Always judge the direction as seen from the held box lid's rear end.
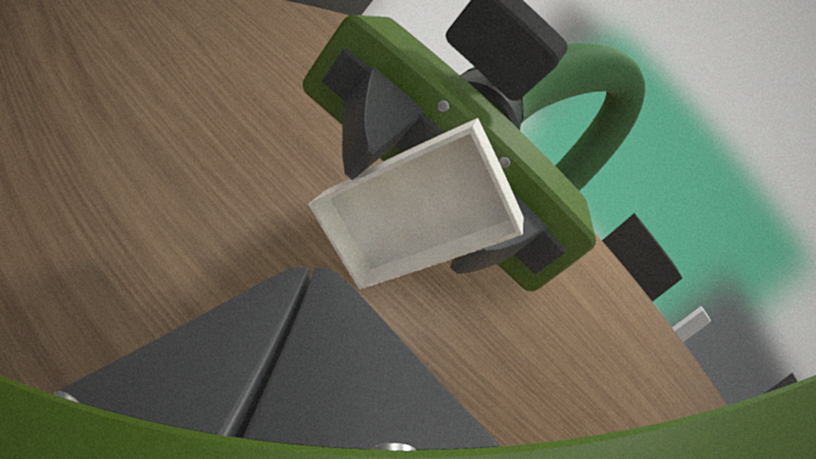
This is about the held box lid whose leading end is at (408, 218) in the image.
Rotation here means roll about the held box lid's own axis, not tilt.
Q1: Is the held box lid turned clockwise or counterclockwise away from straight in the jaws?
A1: Counterclockwise
